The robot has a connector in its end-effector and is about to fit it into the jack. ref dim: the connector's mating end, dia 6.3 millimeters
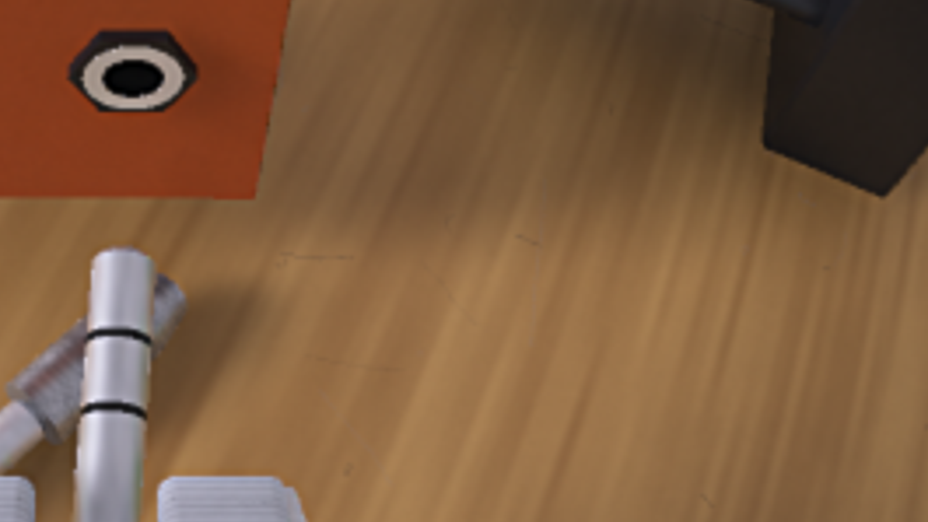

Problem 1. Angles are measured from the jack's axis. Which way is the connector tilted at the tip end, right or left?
Right
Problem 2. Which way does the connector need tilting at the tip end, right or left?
Left
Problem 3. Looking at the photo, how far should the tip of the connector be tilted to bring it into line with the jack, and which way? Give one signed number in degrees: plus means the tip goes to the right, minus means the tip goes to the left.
-4°
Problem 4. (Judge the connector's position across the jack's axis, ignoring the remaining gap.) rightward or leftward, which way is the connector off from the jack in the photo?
leftward
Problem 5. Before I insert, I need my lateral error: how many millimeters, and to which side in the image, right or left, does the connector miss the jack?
1.2 mm, left
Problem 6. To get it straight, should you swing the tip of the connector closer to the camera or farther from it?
farther
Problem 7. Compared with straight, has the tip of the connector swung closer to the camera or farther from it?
closer
